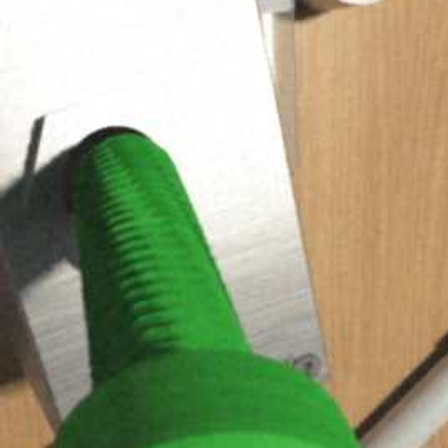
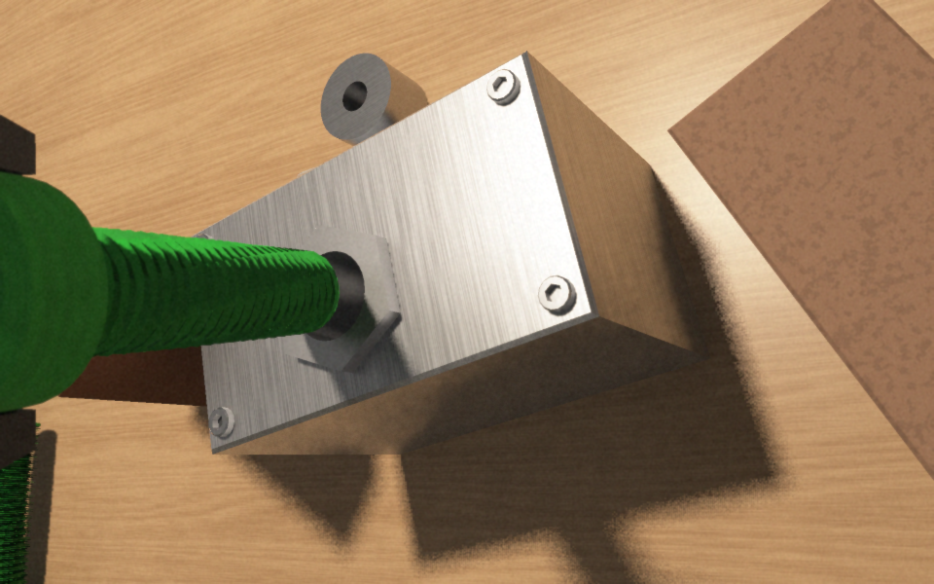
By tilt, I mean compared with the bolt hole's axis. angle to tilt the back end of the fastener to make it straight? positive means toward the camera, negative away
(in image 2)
-17°
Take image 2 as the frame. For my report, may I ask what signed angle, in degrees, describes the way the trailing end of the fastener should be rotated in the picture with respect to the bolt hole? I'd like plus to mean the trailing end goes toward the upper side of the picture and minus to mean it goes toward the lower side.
+7°
